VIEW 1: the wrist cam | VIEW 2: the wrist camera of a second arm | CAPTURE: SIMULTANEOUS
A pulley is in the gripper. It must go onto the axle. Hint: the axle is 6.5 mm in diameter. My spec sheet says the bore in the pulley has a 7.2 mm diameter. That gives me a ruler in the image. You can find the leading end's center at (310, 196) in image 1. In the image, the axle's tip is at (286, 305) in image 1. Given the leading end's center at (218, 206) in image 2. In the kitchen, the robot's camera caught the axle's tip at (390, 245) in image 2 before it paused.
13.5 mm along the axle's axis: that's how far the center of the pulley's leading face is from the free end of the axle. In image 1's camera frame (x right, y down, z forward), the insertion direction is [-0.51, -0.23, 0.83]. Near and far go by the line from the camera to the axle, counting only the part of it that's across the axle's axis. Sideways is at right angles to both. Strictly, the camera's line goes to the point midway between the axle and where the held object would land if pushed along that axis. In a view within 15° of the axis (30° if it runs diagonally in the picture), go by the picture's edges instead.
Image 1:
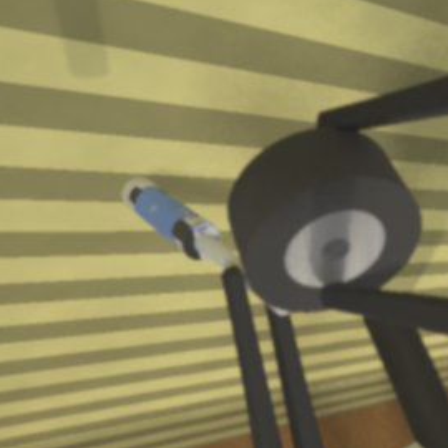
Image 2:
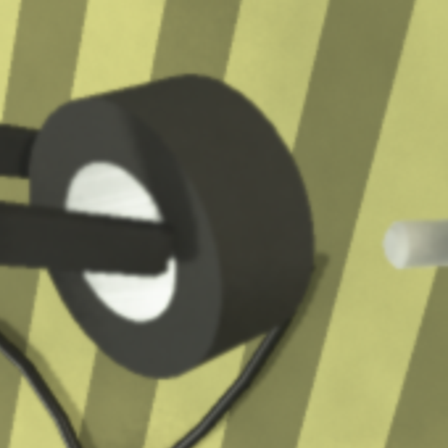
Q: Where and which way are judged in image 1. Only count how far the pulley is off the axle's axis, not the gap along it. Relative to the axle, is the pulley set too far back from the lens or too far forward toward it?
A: Too far forward toward the lens, 20.6 mm.
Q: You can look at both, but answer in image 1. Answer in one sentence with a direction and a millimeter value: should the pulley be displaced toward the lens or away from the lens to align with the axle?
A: It should be displaced 20.6 mm away from the lens.
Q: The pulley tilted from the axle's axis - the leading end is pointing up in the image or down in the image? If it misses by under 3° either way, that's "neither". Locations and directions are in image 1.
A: up
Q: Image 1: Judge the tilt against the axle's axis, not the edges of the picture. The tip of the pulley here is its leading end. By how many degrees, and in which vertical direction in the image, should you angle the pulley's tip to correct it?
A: 27° down
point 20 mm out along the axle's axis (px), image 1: (325, 334)
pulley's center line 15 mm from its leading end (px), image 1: (330, 238)
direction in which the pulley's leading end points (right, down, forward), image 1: [-0.30, -0.64, 0.71]
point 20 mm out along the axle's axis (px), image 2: (245, 251)
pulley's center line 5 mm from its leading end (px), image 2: (193, 215)
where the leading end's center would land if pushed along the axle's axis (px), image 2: (300, 204)
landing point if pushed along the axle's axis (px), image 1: (284, 184)
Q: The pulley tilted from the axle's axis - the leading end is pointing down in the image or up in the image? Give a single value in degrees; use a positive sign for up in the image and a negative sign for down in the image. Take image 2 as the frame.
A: 15
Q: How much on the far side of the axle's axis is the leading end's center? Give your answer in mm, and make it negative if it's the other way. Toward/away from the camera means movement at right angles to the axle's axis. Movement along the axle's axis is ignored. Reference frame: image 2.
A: 33.4
